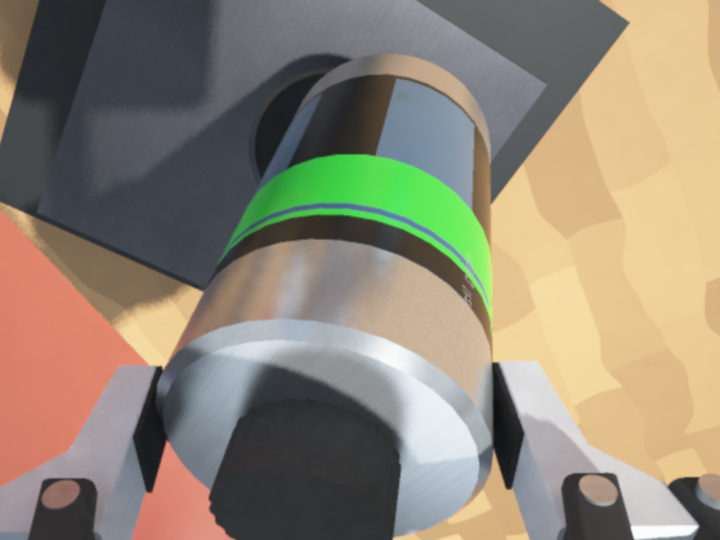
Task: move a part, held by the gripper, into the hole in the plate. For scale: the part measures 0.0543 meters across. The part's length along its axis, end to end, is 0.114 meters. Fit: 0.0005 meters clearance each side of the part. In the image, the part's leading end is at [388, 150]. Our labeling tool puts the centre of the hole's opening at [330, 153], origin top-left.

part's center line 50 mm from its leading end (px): [362, 258]
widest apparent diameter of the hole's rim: 153 px
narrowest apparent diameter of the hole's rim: 147 px
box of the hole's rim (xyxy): [254, 74, 407, 222]
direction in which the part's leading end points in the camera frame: [0.19, -0.65, 0.73]
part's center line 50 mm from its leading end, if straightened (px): [409, 233]
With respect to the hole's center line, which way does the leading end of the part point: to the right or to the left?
right
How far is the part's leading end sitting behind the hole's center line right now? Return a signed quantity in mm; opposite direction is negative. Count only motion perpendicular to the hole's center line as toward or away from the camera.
-17
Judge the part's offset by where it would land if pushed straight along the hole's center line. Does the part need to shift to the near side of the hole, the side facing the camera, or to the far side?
far
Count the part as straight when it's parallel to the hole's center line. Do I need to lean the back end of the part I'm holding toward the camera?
Yes.
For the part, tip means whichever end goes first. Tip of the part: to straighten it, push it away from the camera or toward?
Away
